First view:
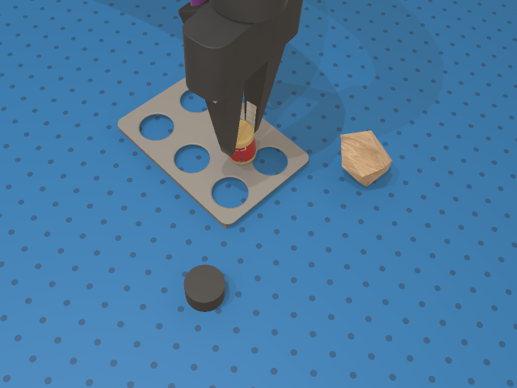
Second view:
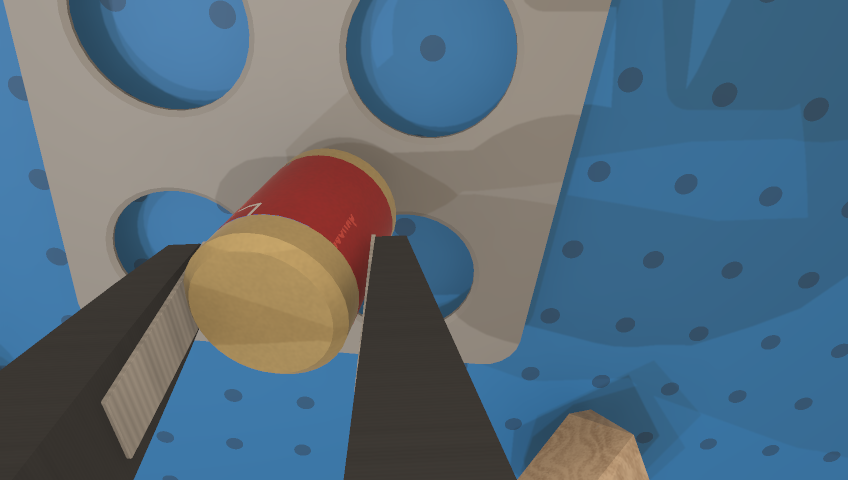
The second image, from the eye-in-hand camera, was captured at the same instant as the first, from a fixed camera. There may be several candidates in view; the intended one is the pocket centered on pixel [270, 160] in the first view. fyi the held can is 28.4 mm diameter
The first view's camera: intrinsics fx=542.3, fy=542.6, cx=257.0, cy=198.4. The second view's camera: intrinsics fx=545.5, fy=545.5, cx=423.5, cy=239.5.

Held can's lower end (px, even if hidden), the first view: (242, 152)
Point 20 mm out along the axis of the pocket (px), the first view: (271, 147)
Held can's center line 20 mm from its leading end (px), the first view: (240, 142)
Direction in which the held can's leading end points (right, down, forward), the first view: [0.06, 0.43, 0.90]
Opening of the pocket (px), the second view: (405, 277)
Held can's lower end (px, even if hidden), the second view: (336, 205)
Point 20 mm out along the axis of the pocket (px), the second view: (403, 327)
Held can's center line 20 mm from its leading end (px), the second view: (306, 249)
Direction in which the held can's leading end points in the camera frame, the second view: [0.16, -0.49, 0.86]
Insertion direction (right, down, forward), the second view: [-0.01, -0.50, 0.86]
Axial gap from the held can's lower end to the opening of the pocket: 6.4 mm
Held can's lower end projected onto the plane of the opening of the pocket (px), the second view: (340, 193)
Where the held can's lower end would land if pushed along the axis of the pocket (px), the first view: (242, 156)
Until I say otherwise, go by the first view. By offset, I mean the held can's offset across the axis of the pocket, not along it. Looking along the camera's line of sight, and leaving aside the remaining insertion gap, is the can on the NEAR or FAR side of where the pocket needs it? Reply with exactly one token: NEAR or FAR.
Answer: FAR
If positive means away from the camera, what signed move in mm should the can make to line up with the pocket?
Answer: -1.5 mm
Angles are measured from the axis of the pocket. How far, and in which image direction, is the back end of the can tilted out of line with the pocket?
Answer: 6.0° to the left
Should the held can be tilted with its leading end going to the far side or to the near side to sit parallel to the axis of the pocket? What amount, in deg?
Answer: Near side, 7.7°
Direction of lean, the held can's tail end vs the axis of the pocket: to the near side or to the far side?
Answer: Near side
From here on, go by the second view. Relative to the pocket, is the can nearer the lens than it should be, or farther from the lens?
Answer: Nearer
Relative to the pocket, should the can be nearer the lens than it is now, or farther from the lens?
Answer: Farther
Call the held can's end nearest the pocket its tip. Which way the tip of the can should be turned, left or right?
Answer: It should be turned to the left.
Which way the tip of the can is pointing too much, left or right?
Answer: It points too much to the right.
